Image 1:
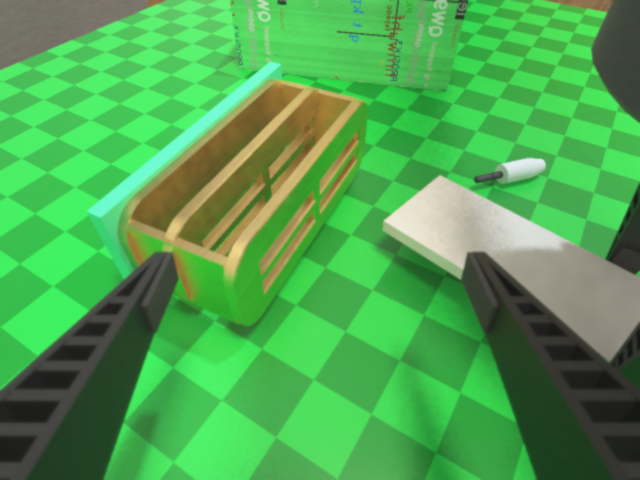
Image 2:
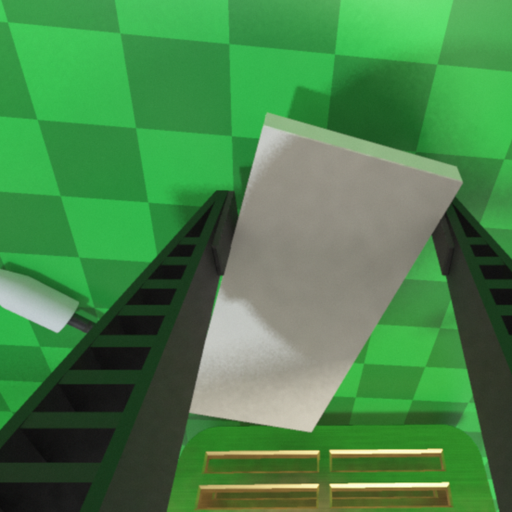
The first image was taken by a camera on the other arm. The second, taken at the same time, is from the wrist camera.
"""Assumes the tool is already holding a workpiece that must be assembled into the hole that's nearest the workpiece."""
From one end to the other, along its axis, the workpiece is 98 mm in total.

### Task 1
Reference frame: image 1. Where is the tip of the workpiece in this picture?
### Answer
(412, 201)
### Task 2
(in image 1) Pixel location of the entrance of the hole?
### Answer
(340, 179)
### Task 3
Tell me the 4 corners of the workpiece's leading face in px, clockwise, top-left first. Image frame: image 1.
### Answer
(383, 220), (439, 175), (437, 184), (382, 230)
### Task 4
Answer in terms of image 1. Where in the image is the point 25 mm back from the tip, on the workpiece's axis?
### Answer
(468, 233)
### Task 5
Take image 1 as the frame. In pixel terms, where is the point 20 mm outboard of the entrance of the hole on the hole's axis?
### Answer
(385, 193)
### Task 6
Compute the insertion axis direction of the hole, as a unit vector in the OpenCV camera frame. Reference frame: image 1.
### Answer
[-0.90, -0.32, 0.29]
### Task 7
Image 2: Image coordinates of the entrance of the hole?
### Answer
(261, 461)
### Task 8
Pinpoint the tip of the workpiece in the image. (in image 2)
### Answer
(251, 414)
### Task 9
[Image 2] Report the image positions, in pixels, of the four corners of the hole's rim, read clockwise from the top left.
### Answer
(207, 453), (317, 452), (317, 470), (204, 471)
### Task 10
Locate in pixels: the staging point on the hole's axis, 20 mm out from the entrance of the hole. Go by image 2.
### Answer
(255, 432)
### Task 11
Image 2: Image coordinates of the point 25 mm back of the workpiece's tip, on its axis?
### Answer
(271, 368)
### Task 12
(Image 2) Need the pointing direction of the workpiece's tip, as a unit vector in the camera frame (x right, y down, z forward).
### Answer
[-0.31, 0.78, 0.55]
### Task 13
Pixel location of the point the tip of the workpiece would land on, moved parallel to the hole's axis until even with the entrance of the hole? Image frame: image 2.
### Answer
(261, 461)
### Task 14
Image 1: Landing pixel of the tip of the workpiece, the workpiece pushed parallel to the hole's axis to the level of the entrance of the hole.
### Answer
(340, 179)
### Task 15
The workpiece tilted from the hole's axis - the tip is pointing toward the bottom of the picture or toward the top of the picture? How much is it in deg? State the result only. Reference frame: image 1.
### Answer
12° up
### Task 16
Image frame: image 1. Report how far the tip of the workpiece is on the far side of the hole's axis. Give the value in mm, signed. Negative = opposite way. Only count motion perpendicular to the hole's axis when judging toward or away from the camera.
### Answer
0.1
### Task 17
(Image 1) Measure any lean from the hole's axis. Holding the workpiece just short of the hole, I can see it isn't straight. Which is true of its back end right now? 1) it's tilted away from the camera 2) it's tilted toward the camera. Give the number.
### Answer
2
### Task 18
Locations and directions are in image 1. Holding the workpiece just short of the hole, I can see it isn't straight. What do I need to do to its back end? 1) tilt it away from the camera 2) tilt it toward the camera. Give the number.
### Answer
1
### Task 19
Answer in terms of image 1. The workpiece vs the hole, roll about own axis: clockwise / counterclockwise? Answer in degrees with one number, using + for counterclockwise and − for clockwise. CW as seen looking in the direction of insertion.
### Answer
-1
